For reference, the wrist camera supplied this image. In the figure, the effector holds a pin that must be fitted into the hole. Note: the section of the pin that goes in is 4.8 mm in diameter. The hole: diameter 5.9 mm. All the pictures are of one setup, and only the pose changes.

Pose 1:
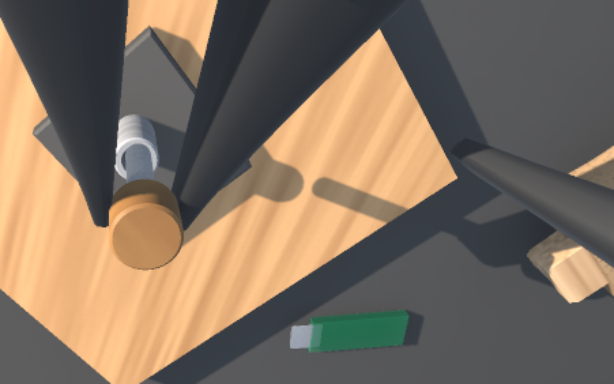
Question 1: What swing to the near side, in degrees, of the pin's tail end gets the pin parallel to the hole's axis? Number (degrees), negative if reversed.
0
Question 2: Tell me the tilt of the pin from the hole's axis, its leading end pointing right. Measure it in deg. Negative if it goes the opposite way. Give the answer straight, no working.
0
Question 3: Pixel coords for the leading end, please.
(138, 156)
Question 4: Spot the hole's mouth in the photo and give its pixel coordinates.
(136, 160)

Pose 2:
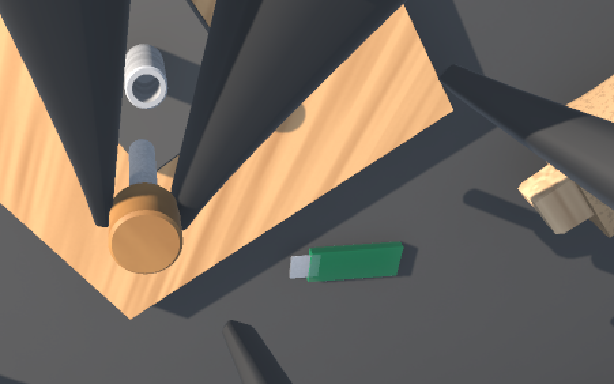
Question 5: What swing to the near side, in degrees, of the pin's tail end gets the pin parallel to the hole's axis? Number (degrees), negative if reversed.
-2
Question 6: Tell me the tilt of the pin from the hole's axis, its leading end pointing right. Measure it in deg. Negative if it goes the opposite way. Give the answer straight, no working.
+1
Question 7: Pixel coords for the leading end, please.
(141, 151)
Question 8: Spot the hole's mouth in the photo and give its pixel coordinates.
(146, 88)
